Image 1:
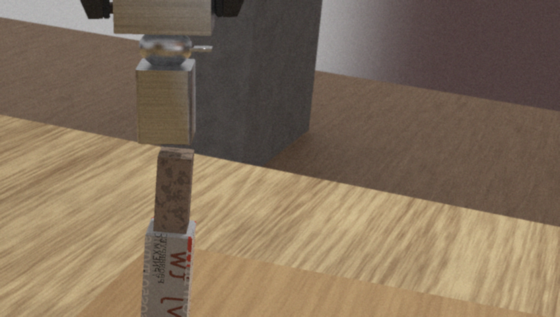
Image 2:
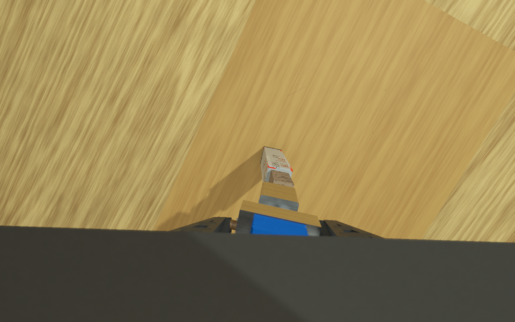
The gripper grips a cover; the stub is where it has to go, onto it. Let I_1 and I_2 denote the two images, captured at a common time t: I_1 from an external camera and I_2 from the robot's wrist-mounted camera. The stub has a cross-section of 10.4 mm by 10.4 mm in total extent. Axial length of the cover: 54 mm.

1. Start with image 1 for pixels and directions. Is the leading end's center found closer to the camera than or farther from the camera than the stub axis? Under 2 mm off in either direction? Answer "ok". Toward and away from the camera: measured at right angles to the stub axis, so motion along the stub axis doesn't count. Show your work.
Image 1: leading end at [167, 136], stub at [176, 153]
Image 2: leading end at [275, 200], stub at [281, 191]
Let g be the gap along the axis, d the offset away from image 1's camera, and s the offset to the right in image 1
s ≈ -3.1 mm
In image 1 it looks 4.7 mm out along the axis: 0.95 g + 0.31 d = 4.7
In image 2 it looks 3.0 mm out along the axis: 0.3 g - 0.87 d + 0.39 s = 3.0
Solving: g = 5.9 mm, d = -2.8 mm
Answer: closer
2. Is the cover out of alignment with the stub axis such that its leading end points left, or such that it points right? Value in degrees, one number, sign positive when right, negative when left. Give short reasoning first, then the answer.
Leading end at [167, 136]
30 mm back along its center line: [165, 39]
If it were straight, that would be at [173, 40]
The difference has a component of 7.5 px left
At about 3.4 px/mm, that's 7.5 / 3.4 = 2.2 mm
Its back end leans asin(2.2 / 30) = 4° that way, so its leading end points right
Answer: 4
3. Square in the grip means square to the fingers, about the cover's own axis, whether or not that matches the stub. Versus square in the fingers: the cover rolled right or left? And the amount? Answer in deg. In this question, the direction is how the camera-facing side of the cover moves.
11° left
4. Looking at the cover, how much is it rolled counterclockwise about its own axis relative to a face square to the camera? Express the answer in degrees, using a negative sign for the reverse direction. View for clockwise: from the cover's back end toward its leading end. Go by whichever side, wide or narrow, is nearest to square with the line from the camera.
-7
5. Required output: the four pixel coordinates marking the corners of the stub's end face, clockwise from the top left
[161, 146], [194, 149], [191, 159], [157, 156]
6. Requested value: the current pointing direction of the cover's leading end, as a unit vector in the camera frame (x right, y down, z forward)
[-0.02, 0.95, 0.31]
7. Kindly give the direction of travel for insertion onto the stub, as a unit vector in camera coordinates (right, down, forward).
[-0.09, 0.95, 0.31]
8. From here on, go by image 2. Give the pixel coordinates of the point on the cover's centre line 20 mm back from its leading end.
[275, 214]
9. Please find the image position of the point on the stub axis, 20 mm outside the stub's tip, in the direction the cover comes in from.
[285, 205]
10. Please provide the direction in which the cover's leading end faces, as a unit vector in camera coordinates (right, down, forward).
[0.06, -0.18, 0.98]
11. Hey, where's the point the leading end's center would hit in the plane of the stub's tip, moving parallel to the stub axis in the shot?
[275, 196]
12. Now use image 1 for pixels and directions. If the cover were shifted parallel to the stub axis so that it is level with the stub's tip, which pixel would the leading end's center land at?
[166, 155]
